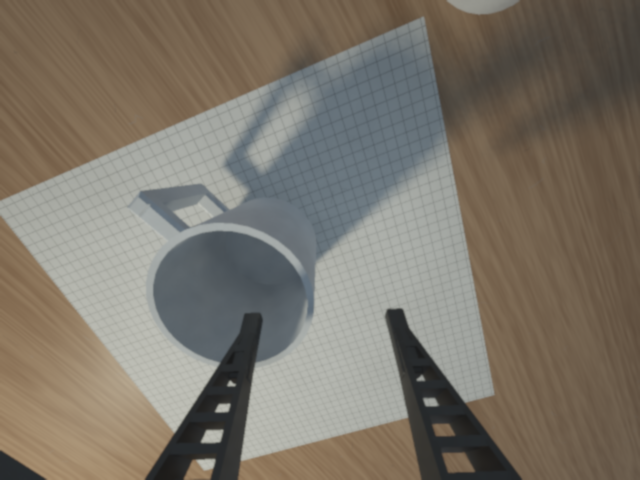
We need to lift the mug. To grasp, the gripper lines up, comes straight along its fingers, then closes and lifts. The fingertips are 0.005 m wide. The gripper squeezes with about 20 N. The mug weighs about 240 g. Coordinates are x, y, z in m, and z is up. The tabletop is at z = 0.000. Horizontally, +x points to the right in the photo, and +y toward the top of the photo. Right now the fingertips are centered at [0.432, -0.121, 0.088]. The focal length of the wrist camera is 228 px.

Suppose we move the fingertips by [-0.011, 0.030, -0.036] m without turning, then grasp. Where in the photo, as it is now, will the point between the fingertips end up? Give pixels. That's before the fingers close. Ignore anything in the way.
[305, 241]

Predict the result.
It's held firmly, and lifts cleanly.

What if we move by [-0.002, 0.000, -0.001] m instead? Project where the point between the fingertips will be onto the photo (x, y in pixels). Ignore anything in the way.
[320, 312]

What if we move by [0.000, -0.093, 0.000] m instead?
[323, 433]

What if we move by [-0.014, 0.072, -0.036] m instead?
[299, 175]

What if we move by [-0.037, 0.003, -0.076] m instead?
[278, 257]

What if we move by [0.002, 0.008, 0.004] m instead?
[328, 305]

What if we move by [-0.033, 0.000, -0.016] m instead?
[268, 298]

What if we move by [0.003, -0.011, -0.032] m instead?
[326, 300]

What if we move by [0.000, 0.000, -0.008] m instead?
[323, 305]
